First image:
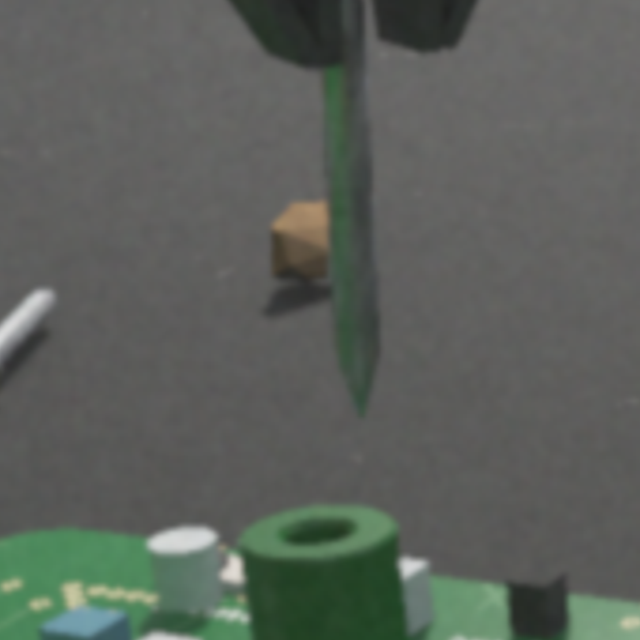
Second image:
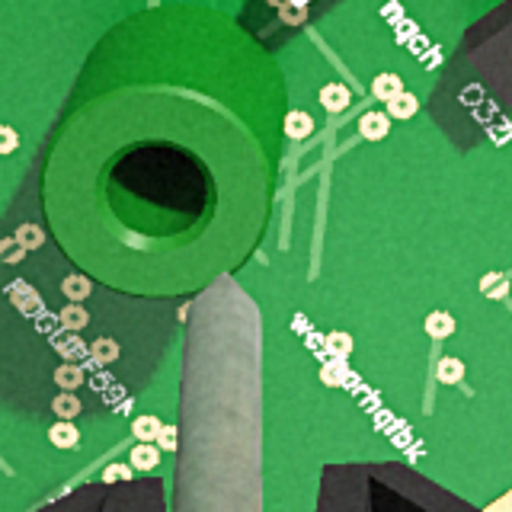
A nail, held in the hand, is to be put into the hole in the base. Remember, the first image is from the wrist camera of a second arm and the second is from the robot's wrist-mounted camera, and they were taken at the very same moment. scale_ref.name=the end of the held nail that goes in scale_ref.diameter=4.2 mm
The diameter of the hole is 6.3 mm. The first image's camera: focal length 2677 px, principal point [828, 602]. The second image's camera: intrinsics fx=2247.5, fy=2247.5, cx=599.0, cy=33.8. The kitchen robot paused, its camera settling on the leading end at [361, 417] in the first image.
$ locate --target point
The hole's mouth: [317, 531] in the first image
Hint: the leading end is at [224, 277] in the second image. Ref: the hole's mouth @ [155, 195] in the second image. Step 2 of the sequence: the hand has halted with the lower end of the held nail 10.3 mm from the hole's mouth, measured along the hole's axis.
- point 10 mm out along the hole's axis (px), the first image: [304, 428]
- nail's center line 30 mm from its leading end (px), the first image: [344, 86]
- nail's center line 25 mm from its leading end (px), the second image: [217, 481]
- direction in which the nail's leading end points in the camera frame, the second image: [-0.14, -0.29, 0.95]
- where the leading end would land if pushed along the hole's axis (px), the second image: [237, 208]
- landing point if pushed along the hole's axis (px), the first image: [373, 523]

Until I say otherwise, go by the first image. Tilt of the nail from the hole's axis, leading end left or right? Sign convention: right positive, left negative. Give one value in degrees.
-3

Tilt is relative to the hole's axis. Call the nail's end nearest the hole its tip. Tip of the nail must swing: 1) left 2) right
2

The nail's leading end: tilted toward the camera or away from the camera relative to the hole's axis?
toward
